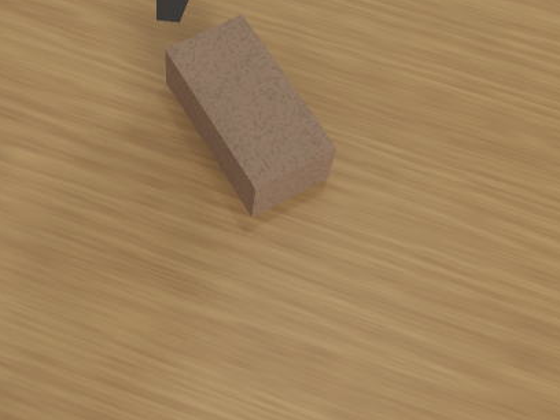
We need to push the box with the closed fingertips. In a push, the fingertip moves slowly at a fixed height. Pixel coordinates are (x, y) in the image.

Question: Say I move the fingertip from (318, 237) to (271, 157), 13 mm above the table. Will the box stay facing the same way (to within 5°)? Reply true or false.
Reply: true
